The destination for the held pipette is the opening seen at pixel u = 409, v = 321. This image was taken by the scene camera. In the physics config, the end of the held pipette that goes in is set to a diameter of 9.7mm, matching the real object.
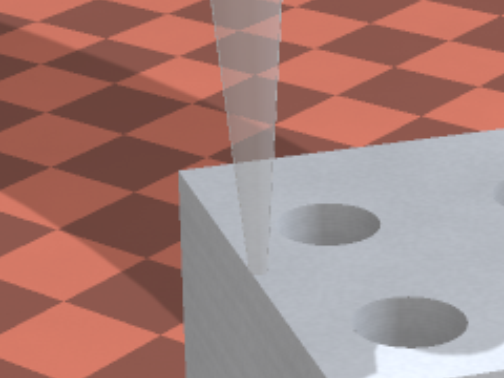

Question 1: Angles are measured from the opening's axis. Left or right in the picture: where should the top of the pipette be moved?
Right
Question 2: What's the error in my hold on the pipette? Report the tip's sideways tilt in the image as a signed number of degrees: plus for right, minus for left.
2°
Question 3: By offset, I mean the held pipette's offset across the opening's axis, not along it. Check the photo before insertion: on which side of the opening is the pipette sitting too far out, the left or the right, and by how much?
The left, 15.5 mm
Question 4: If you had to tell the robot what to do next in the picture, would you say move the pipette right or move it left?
I'd say move it right.
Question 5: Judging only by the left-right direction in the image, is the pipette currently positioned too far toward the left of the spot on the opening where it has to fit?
Yes
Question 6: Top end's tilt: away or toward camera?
away
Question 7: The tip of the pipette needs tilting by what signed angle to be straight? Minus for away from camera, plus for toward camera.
-3°
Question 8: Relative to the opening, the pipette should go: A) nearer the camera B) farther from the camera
A
